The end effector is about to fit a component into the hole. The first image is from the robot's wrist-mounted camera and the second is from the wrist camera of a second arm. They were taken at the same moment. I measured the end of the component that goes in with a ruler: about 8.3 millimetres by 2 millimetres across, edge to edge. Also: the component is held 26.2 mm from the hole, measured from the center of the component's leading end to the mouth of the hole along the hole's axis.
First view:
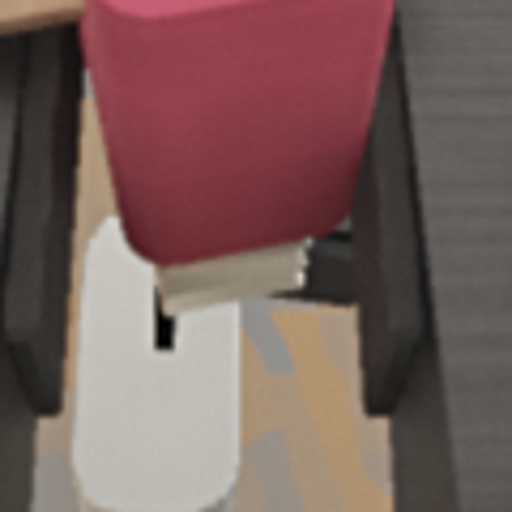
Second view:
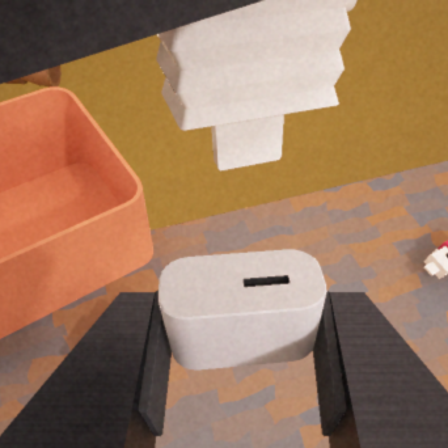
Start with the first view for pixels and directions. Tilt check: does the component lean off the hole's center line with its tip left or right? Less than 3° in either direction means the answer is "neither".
neither
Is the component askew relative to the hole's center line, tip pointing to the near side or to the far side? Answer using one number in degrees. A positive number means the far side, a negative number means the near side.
0
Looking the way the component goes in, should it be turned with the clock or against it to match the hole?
With it
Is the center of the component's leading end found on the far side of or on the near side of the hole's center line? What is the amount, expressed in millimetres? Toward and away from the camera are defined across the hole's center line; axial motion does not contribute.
Near side, 4 mm
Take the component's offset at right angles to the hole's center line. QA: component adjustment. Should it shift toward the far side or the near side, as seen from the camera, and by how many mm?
Far side, 4 mm
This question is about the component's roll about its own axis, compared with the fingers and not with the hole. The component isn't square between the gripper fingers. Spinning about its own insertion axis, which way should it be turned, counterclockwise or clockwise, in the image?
clockwise
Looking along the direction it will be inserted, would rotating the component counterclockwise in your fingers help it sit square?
No
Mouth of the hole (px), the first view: [165, 309]
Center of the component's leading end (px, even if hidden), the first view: [208, 235]
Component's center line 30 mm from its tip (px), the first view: [207, 35]
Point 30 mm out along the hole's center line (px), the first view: [163, 170]
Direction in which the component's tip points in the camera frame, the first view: [0.00, 0.57, 0.82]
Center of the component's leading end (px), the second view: [247, 161]
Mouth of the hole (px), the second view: [266, 281]
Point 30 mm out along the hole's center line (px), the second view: [275, 115]
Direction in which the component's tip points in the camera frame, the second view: [0.02, 0.65, 0.76]
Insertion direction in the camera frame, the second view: [0.01, 0.63, 0.78]
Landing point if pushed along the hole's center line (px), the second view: [247, 298]
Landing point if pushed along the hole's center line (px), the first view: [202, 347]
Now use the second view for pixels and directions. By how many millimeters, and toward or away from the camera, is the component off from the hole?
4 mm toward the camera.
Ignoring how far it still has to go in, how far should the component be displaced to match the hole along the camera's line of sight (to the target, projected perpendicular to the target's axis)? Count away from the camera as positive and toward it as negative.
+4 mm
